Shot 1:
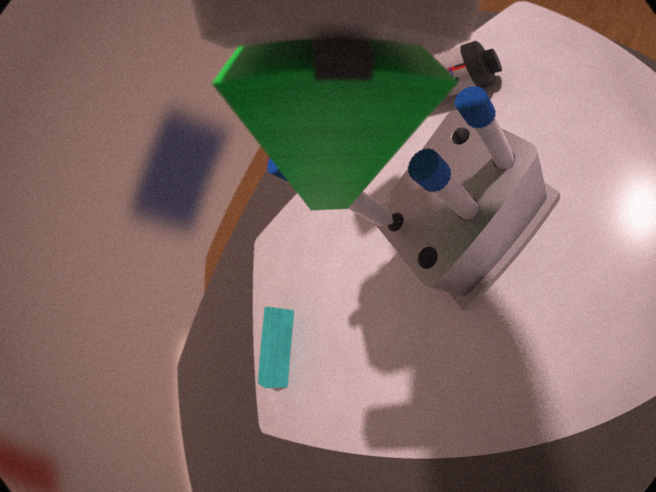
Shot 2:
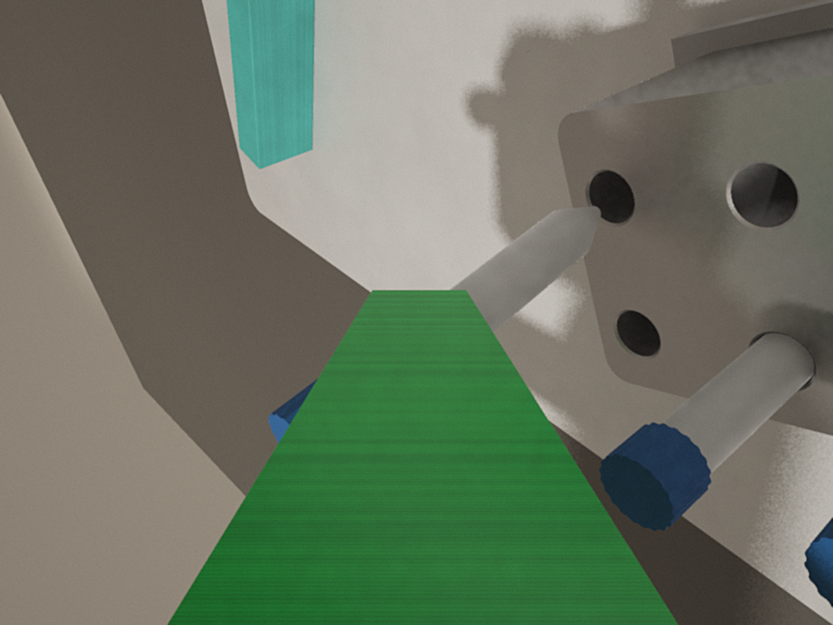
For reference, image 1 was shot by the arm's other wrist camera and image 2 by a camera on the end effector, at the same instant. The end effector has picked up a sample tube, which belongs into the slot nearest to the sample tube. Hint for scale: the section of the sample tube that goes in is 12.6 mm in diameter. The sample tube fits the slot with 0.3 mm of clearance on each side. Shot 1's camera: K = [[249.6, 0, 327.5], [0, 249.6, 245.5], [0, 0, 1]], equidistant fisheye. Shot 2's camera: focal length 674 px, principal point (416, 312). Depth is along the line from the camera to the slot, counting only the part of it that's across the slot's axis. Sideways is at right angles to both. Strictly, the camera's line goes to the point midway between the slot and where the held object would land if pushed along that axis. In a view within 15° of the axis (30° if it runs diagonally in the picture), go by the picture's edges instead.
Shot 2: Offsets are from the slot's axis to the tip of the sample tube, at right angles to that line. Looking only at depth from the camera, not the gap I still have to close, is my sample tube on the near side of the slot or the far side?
It's on the far side.
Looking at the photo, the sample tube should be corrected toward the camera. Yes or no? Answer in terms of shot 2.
Yes
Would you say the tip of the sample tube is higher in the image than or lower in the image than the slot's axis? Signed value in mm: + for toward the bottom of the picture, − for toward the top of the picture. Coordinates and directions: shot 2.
1.2
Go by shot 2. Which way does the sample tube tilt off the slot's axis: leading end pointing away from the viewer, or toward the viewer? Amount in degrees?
away, 1°
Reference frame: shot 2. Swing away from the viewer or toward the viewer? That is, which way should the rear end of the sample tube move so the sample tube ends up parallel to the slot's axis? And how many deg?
away, 1°
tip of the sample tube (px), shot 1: (391, 221)
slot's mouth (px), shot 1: (395, 221)
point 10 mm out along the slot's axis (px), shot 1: (385, 216)
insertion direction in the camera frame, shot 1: [0.77, 0.25, 0.59]
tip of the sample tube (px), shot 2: (595, 212)
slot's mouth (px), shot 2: (609, 198)
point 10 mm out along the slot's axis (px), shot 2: (582, 213)
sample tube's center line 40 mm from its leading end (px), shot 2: (486, 298)
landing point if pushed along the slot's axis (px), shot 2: (607, 205)
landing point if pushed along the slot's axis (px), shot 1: (395, 224)
